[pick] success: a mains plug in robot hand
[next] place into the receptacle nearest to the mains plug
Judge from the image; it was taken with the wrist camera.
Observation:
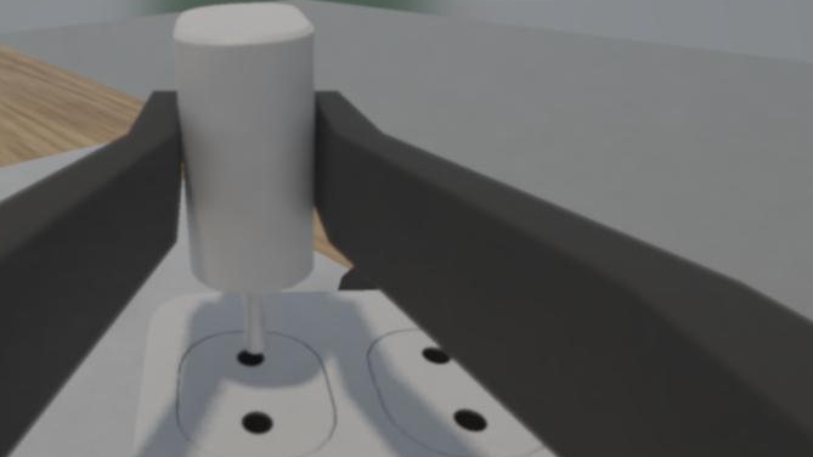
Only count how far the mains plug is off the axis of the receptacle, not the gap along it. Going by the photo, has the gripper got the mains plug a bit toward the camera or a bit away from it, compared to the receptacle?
A bit away from the camera, 9 mm.
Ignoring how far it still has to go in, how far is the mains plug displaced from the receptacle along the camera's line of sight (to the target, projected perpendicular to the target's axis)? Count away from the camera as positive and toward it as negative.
+9 mm
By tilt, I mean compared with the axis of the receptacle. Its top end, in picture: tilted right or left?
left
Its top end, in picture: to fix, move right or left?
right
